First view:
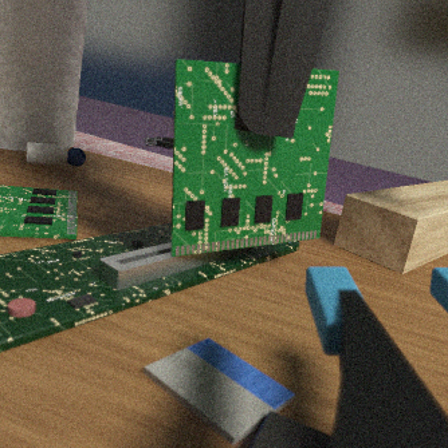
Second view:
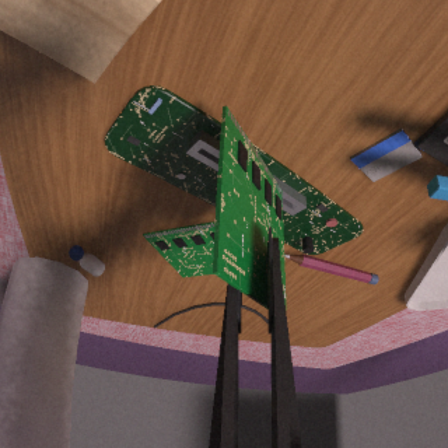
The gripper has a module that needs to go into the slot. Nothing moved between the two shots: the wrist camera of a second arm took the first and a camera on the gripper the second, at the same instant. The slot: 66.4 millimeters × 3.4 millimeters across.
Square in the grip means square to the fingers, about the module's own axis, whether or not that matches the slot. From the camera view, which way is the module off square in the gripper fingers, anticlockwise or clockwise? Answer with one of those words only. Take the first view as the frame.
anticlockwise

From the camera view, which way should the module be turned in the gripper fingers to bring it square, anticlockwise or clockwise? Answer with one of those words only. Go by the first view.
clockwise

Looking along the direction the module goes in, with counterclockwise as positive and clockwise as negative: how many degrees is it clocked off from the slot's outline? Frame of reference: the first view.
-24°

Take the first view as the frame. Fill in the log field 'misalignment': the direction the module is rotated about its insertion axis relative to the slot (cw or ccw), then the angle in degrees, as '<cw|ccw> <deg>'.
cw 24

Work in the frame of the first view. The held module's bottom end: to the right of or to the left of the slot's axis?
right

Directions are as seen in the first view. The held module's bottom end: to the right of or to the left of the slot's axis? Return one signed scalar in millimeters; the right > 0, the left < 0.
24.0

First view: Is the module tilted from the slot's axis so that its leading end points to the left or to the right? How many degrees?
6° right

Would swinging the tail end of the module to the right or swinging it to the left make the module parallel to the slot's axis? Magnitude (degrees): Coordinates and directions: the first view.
6° right
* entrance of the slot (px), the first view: (188, 245)
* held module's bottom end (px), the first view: (250, 246)
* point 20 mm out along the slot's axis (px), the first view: (196, 197)
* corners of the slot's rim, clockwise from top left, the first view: (115, 260), (239, 231), (244, 233), (121, 264)
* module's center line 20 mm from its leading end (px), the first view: (254, 197)
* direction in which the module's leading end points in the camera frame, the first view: [-0.07, 0.96, 0.28]
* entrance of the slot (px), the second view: (252, 181)
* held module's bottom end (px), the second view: (256, 153)
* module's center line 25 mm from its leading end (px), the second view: (257, 199)
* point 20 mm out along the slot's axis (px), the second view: (251, 212)
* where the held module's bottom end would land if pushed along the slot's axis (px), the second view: (256, 147)
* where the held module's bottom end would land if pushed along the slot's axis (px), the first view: (248, 255)
